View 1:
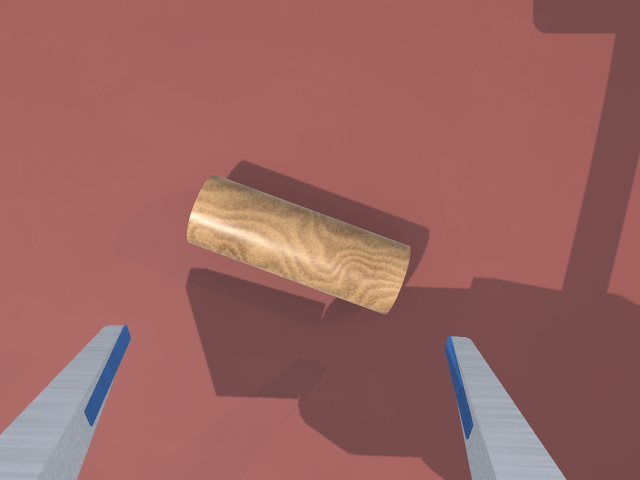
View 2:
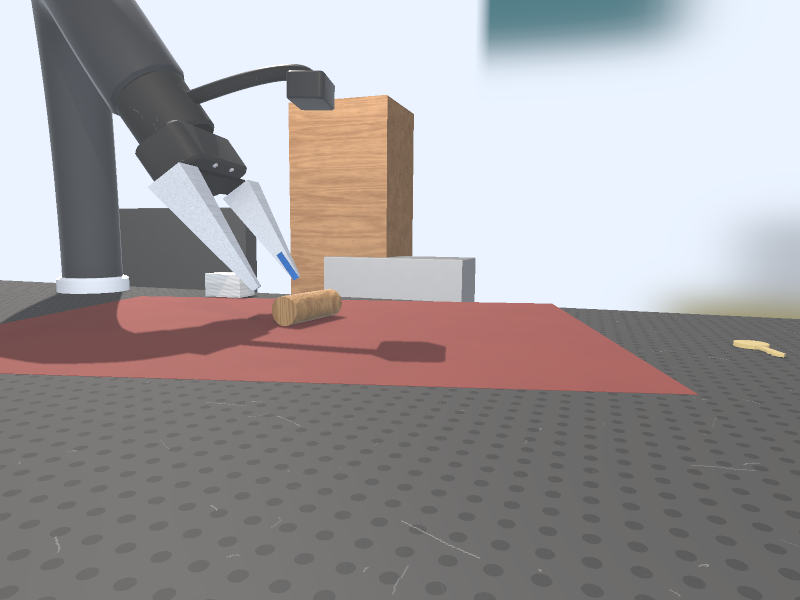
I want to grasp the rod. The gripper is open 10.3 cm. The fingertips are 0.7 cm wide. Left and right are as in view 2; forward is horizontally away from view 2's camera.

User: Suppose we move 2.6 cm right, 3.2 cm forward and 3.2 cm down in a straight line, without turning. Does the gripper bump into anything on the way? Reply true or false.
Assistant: true
